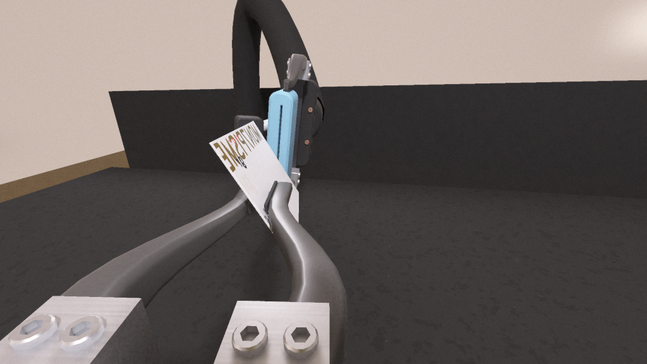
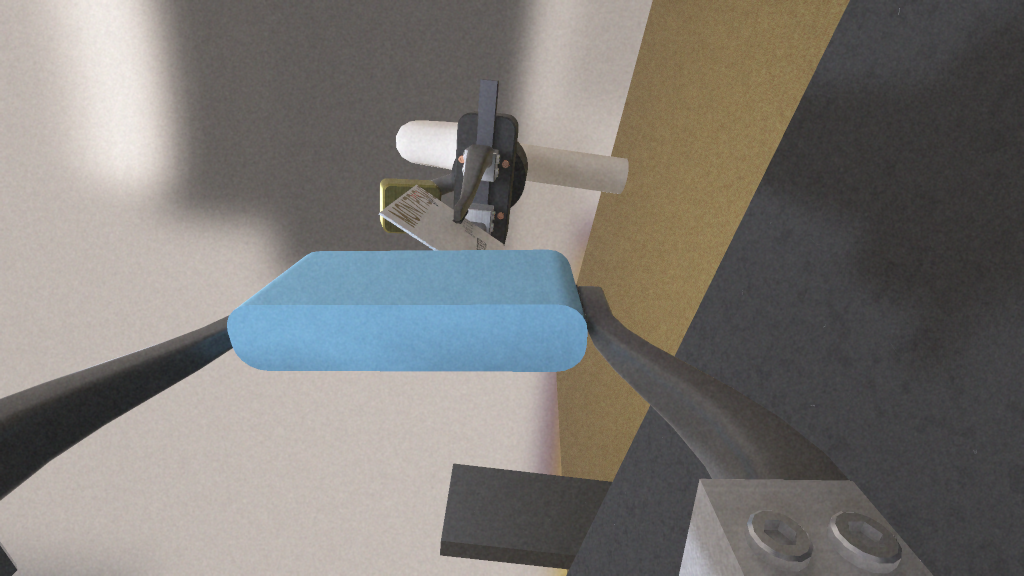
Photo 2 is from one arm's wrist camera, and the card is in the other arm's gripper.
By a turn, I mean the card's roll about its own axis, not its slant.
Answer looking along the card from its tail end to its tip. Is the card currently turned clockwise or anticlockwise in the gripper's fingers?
anticlockwise

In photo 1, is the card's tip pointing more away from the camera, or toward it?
away

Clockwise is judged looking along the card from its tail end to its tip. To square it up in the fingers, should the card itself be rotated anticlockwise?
no
